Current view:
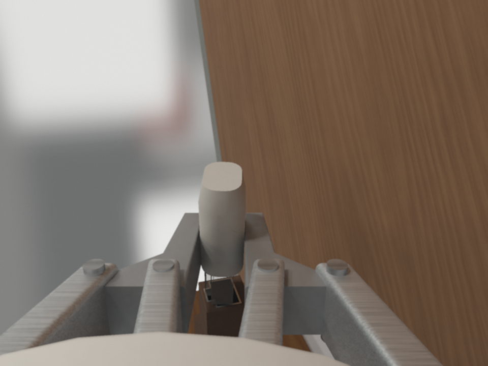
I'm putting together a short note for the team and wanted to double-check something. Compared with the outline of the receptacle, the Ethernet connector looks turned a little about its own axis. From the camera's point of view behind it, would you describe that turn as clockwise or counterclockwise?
Clockwise

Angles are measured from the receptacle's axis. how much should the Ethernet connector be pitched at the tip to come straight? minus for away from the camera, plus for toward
+10°

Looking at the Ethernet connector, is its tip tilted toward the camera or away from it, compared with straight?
away

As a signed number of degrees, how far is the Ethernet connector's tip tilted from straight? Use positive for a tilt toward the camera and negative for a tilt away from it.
-10°
